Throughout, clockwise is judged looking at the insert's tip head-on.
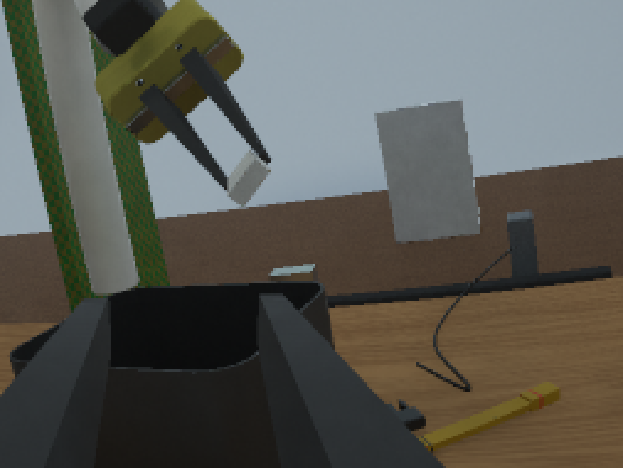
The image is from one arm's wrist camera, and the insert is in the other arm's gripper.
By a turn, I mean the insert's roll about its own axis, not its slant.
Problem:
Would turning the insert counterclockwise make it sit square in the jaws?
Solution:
No

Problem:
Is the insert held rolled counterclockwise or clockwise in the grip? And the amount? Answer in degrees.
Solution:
12° counterclockwise
